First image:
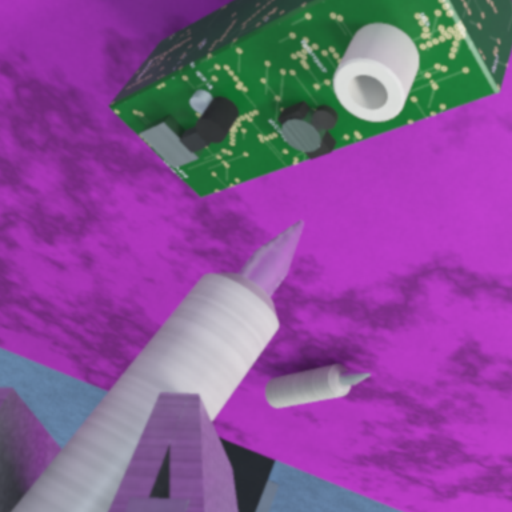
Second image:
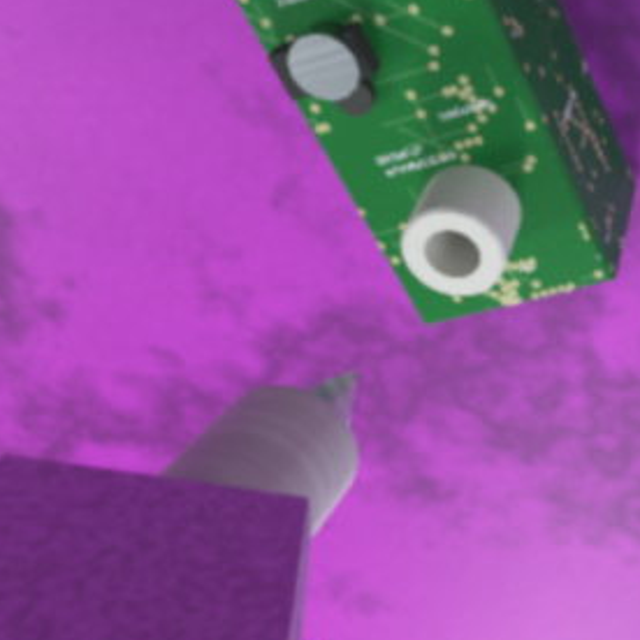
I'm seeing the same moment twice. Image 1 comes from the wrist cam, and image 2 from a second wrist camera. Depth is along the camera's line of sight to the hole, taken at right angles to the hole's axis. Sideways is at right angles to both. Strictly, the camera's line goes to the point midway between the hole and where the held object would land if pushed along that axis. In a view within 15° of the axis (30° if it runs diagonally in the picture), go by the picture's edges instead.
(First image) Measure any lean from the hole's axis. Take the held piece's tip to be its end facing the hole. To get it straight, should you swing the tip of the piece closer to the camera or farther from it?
farther
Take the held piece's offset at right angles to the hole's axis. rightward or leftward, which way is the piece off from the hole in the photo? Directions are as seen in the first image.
leftward
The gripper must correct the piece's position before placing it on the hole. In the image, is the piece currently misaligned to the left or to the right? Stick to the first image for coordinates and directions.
To the left
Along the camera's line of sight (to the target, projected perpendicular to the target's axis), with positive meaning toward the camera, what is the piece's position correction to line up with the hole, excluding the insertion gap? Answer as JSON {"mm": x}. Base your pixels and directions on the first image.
{"mm": 4.2}
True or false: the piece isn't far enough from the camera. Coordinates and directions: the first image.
False
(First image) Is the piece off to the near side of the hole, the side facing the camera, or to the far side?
far
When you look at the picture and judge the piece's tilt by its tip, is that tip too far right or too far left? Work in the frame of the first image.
The tip is too far right.
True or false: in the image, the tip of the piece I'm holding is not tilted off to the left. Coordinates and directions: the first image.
True
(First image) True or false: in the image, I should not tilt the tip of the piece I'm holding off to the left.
False
